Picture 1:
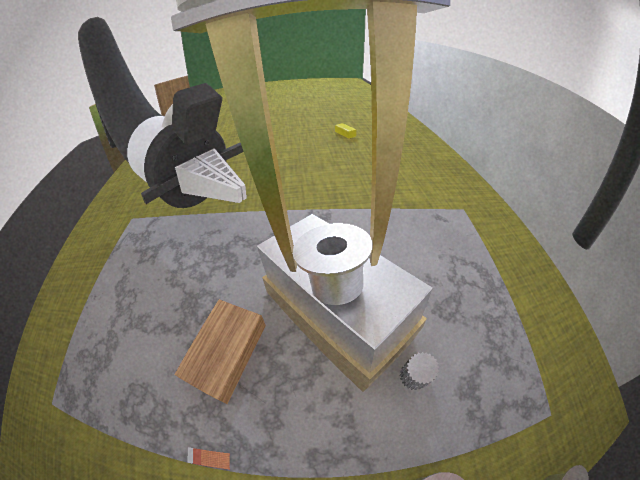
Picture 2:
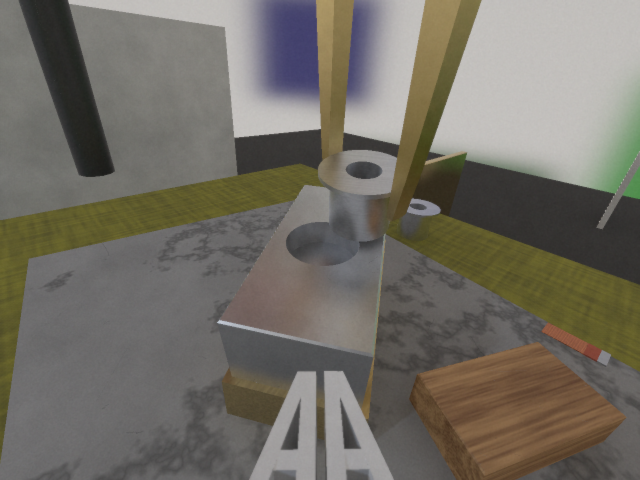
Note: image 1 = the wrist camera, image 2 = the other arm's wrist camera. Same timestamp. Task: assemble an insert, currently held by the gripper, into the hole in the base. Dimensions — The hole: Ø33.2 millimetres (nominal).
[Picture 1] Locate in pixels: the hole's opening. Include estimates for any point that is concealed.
[336, 262]
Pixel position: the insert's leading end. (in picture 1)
[337, 284]
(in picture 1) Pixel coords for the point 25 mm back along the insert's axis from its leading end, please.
[332, 249]
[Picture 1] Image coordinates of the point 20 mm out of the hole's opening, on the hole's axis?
[335, 237]
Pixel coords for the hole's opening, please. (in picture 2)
[322, 241]
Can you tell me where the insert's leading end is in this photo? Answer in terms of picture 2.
[358, 221]
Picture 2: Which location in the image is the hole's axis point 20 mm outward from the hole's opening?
[324, 202]
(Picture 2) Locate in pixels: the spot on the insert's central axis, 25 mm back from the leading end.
[363, 174]
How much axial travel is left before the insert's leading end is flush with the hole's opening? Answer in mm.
3.6 mm
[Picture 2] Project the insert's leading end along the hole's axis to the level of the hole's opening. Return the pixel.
[357, 227]
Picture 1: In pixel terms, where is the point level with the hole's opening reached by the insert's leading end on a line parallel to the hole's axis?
[337, 288]
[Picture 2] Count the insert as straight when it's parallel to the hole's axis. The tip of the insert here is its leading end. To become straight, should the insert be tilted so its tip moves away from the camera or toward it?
It should be tilted so its tip moves toward the camera.
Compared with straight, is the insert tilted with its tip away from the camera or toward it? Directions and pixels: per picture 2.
It's tilted with its tip away from the camera.
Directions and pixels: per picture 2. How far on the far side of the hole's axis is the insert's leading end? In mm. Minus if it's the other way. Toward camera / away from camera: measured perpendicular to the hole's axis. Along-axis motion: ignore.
13.6
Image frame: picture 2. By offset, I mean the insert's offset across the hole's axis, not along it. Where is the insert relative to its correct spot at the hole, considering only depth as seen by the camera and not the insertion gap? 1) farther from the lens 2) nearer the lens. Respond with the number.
1
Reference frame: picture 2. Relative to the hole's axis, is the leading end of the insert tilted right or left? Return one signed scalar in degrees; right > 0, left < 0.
1
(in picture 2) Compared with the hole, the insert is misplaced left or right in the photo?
Right
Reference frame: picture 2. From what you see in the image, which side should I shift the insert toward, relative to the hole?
The left
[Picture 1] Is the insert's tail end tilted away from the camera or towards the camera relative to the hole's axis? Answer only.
away
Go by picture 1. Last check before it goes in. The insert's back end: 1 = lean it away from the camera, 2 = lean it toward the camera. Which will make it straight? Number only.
2
